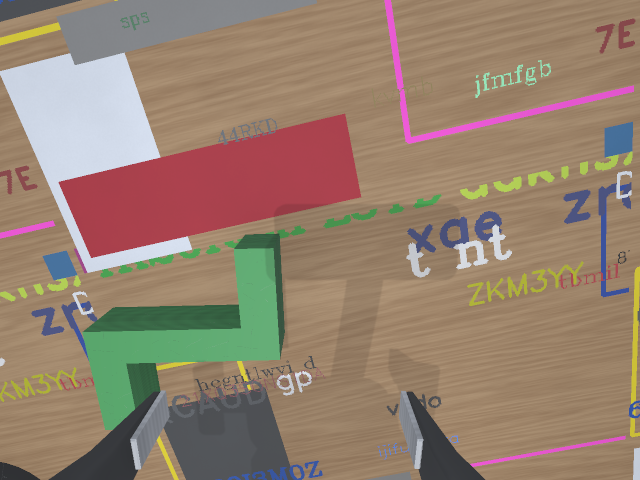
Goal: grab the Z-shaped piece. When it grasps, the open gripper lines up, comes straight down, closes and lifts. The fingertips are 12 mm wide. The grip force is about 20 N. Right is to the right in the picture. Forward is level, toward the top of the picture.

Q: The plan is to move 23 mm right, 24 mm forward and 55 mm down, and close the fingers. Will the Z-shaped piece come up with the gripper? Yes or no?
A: No

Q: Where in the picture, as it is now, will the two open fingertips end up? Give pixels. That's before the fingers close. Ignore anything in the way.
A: [250, 288] and [421, 289]
